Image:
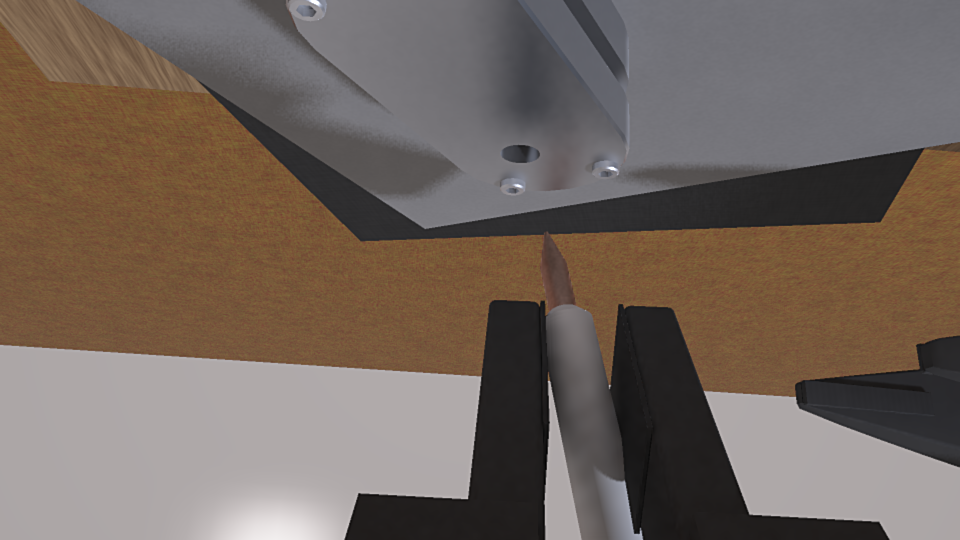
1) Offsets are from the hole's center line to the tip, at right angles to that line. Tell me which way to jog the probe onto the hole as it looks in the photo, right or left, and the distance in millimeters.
Left, 4.6 millimeters
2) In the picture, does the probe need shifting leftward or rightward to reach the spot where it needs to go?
It needs shifting leftward.
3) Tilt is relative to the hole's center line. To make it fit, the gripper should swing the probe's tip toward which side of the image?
Right
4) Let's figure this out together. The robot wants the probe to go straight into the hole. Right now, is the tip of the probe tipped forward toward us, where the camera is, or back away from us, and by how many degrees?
Back away from us, 13 degrees.
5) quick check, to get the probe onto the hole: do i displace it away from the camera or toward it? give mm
toward the camera, 29.7 mm
